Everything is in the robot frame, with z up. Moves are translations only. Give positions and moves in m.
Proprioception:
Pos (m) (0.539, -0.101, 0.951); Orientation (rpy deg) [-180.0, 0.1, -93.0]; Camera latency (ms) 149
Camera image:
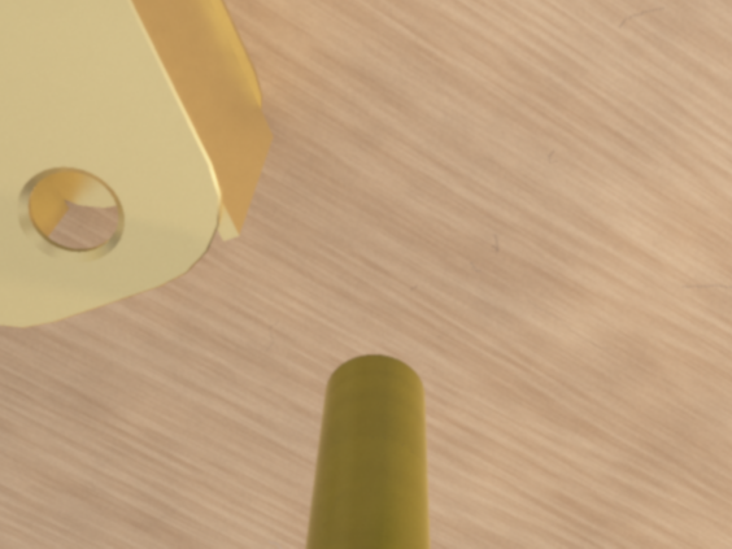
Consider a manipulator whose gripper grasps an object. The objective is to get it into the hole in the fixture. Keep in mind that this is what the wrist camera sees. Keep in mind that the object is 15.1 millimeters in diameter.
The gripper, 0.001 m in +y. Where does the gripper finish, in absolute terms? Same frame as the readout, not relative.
(0.539, -0.100, 0.951)
